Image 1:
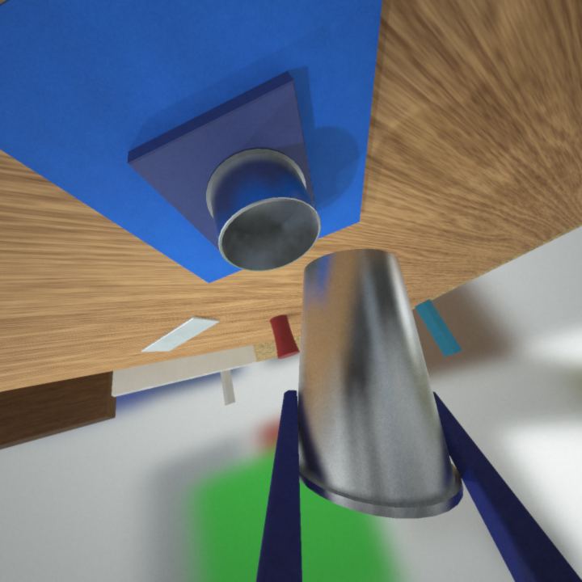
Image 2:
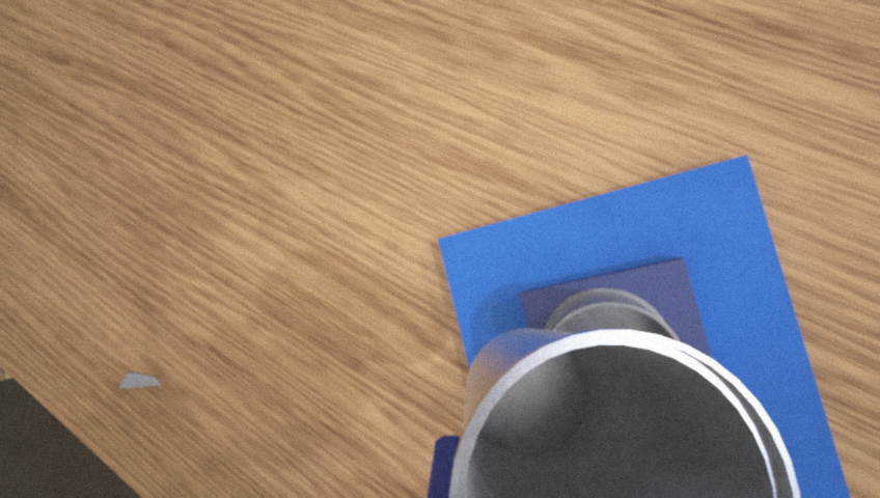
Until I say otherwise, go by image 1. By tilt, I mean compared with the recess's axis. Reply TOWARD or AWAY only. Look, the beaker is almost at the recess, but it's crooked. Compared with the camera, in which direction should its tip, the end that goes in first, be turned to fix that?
AWAY
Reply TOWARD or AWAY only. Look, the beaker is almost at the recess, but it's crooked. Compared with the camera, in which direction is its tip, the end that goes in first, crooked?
TOWARD
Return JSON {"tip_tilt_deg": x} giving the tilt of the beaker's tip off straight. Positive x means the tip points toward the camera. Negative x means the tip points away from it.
{"tip_tilt_deg": 3}
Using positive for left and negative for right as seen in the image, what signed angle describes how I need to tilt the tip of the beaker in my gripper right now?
18°
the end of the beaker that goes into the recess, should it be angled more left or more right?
left
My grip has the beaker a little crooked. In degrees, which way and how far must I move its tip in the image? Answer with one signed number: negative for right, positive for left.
18°
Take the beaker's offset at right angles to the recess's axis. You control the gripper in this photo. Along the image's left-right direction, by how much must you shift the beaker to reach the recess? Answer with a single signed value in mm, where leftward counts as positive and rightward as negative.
+28.9 mm
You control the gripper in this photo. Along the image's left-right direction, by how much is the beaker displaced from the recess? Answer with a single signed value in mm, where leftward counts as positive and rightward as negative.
-28.9 mm
